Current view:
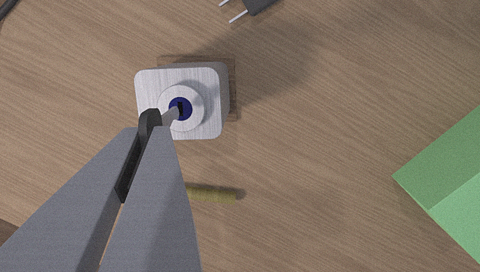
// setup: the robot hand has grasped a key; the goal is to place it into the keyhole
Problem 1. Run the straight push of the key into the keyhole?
Yes. It's lined up and straight, so slide it straight in.
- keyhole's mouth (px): [180, 108]
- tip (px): [177, 112]
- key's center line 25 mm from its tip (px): [163, 124]
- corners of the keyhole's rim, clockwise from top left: [177, 101], [182, 101], [183, 116], [178, 116]
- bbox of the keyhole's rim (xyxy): [177, 101, 183, 116]
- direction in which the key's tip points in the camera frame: [0.04, -0.28, 0.96]
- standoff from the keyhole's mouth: 8.2 mm
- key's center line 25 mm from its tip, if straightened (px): [163, 123]
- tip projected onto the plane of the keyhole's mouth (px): [180, 109]
